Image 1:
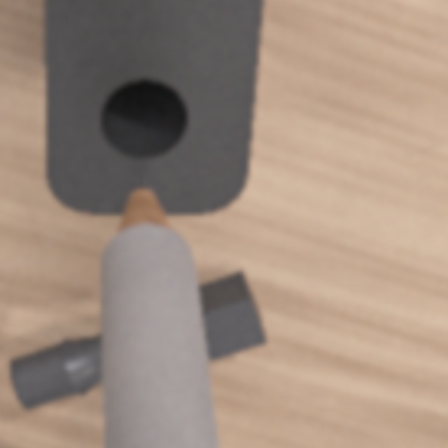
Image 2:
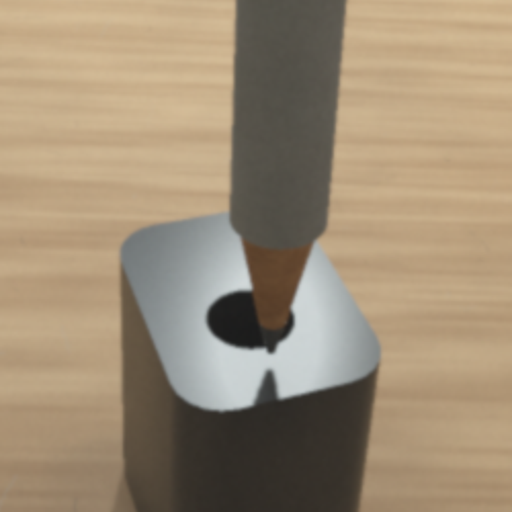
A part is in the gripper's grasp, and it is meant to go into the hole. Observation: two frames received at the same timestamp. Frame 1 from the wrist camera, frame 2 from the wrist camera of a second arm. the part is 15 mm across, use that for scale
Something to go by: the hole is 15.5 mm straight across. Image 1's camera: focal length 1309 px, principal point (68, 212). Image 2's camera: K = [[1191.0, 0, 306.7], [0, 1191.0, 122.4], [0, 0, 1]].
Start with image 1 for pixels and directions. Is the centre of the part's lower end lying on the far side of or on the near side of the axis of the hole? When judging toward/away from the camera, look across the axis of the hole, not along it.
far side

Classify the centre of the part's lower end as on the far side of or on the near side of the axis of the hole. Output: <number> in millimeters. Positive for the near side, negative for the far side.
-11

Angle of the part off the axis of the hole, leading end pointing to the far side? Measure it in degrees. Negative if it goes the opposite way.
0

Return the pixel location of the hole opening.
(144, 119)

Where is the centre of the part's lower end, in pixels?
(140, 180)

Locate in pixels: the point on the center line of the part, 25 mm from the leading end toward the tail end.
(146, 256)

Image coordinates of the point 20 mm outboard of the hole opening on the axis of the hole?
(150, 174)

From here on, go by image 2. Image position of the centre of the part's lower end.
(271, 351)

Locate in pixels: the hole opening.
(250, 318)

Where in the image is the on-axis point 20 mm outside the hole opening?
(255, 226)

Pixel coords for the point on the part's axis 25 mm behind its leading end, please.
(278, 230)

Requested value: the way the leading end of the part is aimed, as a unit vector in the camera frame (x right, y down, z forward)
[-0.06, 0.84, 0.54]

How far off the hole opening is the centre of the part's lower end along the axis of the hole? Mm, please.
2 mm

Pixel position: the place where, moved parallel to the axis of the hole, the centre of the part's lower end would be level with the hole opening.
(270, 361)

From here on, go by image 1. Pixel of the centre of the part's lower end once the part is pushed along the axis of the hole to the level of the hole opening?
(140, 174)

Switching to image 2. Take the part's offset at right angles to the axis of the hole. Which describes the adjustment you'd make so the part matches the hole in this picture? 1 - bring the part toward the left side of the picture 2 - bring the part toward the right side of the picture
1

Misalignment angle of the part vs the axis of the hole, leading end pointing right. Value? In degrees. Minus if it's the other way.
1

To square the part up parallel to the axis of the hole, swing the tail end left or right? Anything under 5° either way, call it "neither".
neither
